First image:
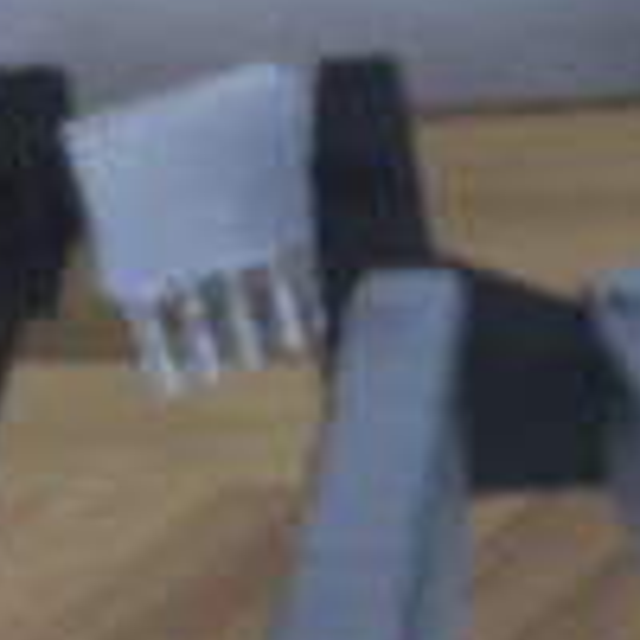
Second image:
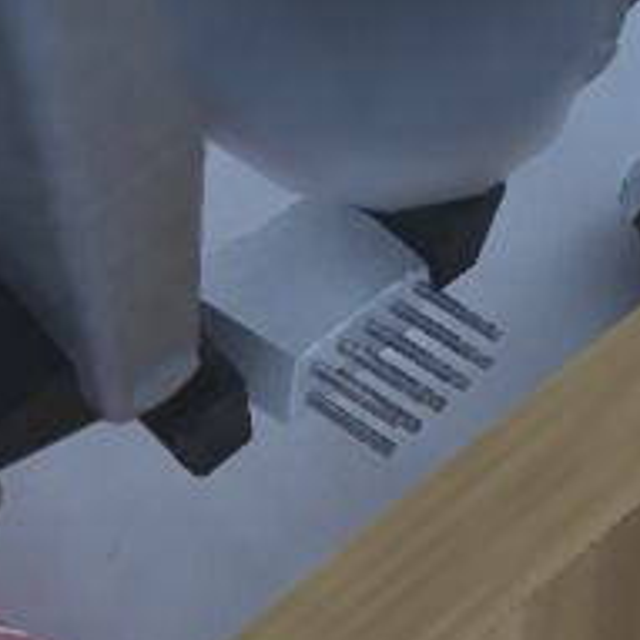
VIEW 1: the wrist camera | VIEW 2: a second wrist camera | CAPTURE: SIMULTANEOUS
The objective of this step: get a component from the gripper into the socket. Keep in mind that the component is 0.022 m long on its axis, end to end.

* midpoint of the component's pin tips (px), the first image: (247, 358)
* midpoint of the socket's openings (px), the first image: (260, 304)
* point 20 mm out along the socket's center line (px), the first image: (237, 104)
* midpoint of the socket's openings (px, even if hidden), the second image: (452, 459)
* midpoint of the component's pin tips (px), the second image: (446, 391)
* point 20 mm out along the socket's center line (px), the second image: (312, 295)
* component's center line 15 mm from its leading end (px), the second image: (304, 301)
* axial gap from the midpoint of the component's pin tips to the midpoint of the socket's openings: 4 mm
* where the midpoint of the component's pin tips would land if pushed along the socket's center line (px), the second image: (480, 431)
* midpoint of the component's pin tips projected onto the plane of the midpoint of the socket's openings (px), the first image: (253, 399)
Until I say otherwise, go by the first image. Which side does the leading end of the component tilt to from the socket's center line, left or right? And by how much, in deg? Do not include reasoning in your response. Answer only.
10° right
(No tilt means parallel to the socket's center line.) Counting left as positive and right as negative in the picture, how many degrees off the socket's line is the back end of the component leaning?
10°
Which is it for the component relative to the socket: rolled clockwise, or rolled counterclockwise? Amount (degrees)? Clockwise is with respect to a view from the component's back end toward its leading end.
24° counterclockwise
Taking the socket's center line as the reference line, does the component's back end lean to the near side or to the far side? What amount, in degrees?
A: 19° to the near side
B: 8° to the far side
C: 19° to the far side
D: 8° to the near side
C
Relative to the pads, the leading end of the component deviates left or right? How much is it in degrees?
12° right
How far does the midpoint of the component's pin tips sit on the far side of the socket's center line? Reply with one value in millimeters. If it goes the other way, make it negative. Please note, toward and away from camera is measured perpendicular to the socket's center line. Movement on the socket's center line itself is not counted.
-13
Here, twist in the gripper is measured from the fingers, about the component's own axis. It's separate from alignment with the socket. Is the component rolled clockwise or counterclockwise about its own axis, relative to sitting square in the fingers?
counterclockwise
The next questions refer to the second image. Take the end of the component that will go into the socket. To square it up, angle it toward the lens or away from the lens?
Away from the lens
